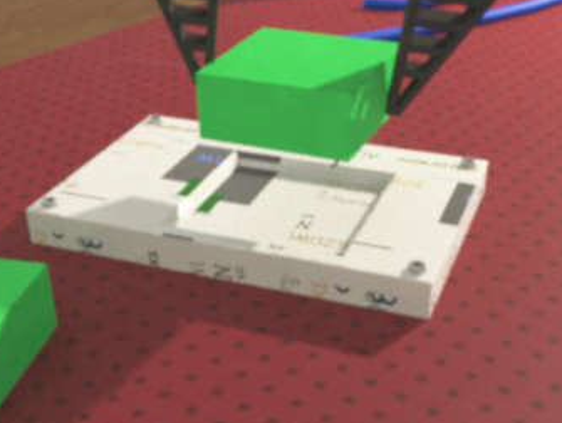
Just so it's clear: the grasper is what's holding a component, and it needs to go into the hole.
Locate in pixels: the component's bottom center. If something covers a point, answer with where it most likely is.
(302, 121)
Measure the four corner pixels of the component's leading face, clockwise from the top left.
(199, 138), (264, 87), (398, 105), (349, 163)
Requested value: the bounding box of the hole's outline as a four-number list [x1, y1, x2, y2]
[168, 153, 389, 252]
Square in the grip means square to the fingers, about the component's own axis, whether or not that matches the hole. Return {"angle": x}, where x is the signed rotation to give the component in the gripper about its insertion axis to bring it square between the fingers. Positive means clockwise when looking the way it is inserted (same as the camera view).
{"angle": -21}
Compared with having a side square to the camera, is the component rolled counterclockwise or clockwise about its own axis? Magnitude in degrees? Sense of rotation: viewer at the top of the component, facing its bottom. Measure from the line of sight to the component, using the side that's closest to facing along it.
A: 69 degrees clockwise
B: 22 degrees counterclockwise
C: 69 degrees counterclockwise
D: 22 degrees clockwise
D
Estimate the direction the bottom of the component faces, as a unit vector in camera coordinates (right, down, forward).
[0.02, 0.84, 0.54]
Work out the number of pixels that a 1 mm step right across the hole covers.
3.1
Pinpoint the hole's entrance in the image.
(283, 197)
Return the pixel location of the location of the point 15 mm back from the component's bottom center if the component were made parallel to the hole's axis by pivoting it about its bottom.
(302, 74)
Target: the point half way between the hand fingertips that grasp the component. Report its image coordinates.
(299, 100)
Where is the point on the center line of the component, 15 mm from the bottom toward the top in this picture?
(302, 74)
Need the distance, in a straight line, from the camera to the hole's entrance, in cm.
29.7 cm
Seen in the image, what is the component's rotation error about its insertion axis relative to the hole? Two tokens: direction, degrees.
clockwise 2
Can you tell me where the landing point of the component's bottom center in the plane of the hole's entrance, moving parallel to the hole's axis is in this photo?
(302, 191)
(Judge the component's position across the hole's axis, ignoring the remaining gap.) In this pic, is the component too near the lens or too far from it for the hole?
Too far
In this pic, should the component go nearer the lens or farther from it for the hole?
Nearer
